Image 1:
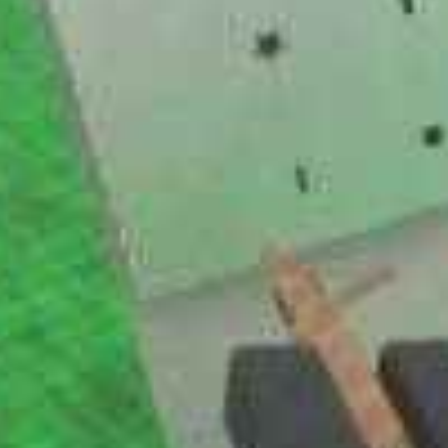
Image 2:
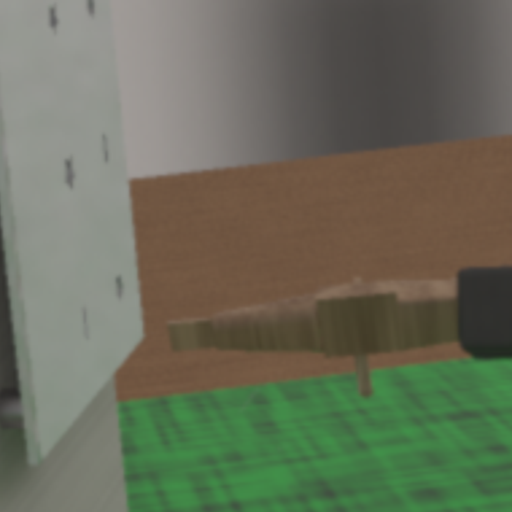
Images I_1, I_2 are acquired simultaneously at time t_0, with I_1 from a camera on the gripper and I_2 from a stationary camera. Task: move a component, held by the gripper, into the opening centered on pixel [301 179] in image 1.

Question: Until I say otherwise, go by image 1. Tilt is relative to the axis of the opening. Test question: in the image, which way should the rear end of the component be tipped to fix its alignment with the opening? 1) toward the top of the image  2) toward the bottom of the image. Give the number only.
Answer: 2
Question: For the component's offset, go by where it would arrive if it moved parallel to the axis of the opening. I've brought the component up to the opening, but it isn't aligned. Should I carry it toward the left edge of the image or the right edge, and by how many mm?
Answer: The right edge, 8 mm
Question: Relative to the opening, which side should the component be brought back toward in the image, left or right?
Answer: Right
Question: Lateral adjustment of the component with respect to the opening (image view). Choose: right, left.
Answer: Right
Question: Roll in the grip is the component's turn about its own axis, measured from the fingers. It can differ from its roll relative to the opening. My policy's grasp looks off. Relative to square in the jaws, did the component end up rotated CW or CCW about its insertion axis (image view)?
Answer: CCW
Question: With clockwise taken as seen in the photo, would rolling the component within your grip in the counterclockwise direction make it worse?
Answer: Yes
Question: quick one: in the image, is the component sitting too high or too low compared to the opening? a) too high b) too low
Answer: b
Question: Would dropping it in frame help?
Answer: No
